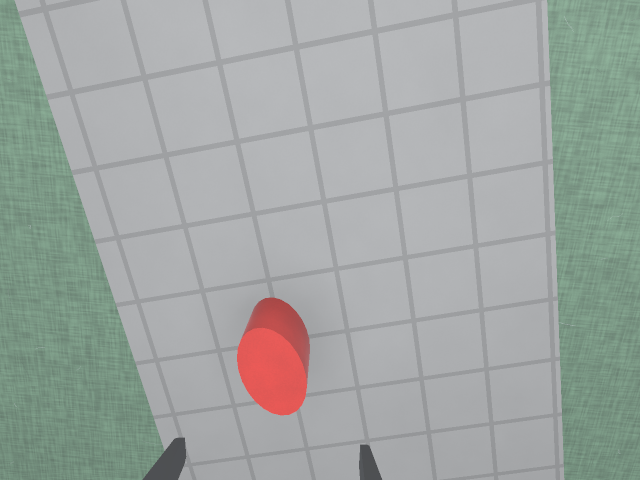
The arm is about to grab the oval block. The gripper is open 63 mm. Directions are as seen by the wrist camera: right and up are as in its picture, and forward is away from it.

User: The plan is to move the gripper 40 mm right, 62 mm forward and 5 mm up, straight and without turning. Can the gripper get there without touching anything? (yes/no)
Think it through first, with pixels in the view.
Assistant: Path of the gripper's tip: (272, 450) to (365, 378)
Height above the table: 121 mm to 59 mm
Nothing is in the way.
Answer: yes

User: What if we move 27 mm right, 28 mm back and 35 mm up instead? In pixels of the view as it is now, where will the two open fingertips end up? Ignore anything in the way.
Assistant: (247, 374) and (461, 382)

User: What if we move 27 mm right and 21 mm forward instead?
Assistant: (268, 421) and (421, 427)

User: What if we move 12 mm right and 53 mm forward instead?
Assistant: (244, 393) and (373, 398)

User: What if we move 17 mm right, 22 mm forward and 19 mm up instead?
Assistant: (243, 374) and (395, 379)

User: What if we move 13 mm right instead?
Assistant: (221, 447) and (395, 454)

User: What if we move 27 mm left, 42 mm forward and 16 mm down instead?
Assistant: (157, 437) and (293, 442)
